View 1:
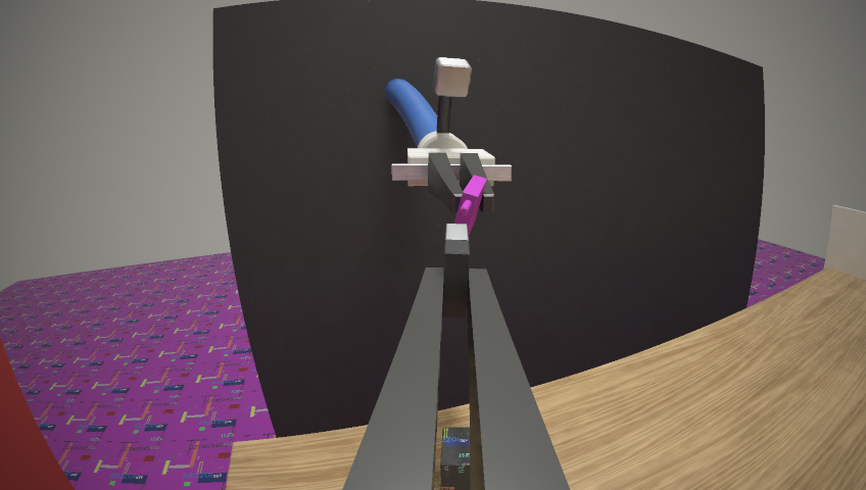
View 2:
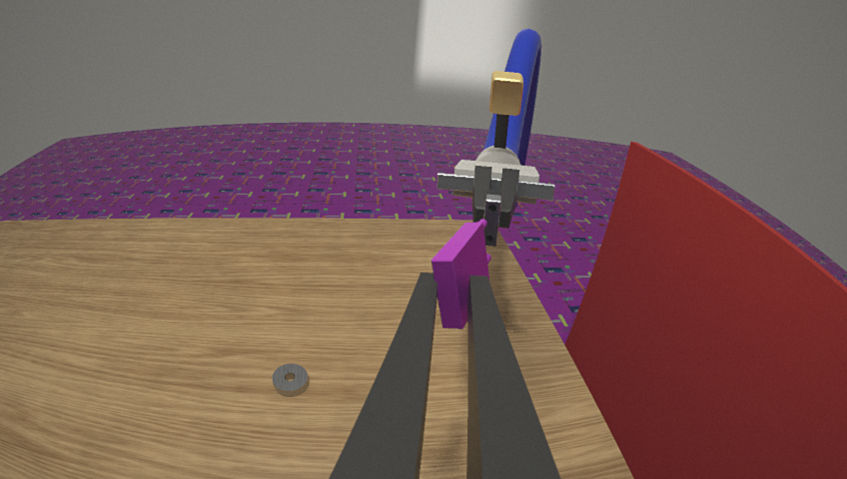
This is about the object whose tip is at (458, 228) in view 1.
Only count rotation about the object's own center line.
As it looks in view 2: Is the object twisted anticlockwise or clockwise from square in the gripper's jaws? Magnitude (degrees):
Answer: 12.2 degrees anticlockwise
